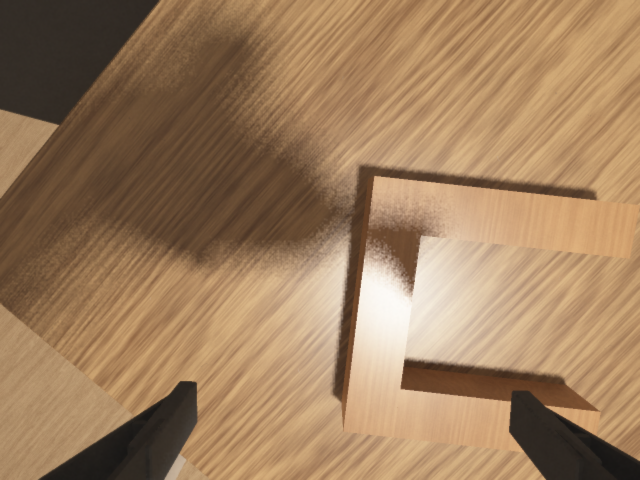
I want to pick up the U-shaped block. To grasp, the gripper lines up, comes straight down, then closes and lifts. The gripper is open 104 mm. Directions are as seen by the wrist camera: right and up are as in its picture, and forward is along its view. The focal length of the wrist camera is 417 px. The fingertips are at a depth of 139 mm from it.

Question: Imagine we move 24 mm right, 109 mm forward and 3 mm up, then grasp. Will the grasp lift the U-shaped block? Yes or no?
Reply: Yes

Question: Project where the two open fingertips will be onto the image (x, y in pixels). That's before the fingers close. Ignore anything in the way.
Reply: (292, 325) and (467, 330)
